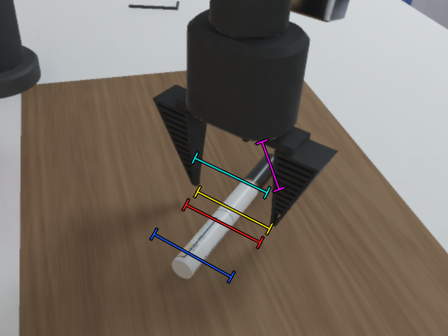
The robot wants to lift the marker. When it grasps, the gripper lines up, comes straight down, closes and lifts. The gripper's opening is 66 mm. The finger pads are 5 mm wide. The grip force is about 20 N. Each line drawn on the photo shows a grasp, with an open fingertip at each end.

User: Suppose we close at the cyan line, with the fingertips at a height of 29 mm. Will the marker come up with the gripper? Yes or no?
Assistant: No
